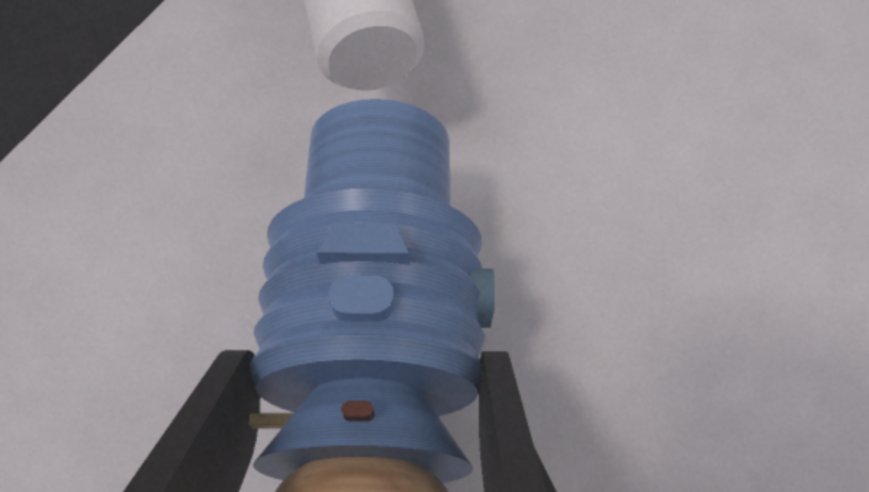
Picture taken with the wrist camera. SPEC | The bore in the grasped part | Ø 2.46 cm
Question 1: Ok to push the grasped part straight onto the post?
Not yet. Swing the grasped part's rear end 14° to the right, pivoting on its leading end. Move the grasped part 3 mm to the right and 8 mm toward the viewer. Then guide it straight on.
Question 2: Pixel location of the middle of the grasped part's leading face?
(380, 142)
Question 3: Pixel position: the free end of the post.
(373, 59)
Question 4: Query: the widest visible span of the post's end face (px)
90 px
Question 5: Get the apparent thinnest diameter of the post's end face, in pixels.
62 px
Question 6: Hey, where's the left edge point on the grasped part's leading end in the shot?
(312, 146)
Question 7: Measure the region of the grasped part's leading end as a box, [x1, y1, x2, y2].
[310, 98, 449, 179]
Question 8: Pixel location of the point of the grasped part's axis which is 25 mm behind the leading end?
(375, 250)
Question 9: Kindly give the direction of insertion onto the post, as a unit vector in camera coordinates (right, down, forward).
[-0.24, -0.84, 0.48]
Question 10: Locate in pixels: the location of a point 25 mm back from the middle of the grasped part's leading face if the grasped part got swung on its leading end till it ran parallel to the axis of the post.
(406, 246)
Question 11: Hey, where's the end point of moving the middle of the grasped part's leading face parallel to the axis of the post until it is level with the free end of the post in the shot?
(366, 86)
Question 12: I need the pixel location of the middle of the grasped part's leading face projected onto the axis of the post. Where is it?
(388, 116)
